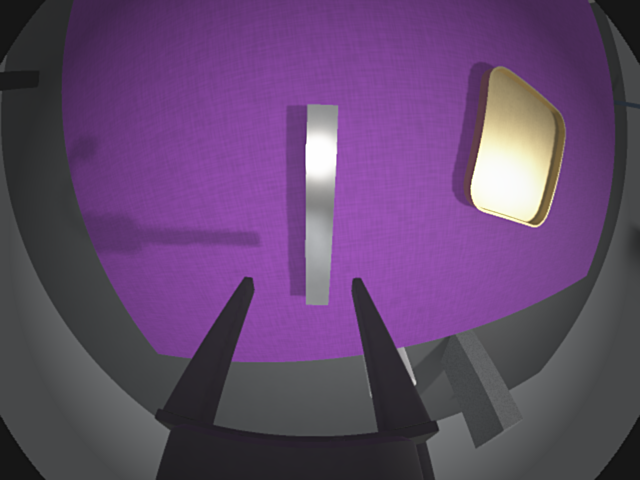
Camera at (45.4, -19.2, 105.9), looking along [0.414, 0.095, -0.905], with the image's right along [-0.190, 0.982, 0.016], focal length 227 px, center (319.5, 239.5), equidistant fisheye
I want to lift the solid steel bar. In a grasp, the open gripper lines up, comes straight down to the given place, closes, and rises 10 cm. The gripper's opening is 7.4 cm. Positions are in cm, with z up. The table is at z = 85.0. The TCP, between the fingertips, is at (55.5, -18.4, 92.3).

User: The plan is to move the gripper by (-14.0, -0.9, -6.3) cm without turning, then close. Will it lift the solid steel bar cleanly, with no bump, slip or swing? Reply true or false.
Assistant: false

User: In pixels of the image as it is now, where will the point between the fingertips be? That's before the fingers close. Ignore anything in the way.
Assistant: (323, 97)

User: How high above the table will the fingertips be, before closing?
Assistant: 0.9 cm

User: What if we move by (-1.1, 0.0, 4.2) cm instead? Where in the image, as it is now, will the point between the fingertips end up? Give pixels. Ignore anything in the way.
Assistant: (301, 314)

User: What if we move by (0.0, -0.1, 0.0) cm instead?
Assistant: (301, 285)

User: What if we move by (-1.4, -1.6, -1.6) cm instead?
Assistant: (286, 255)

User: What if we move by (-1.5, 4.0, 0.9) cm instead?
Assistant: (361, 283)
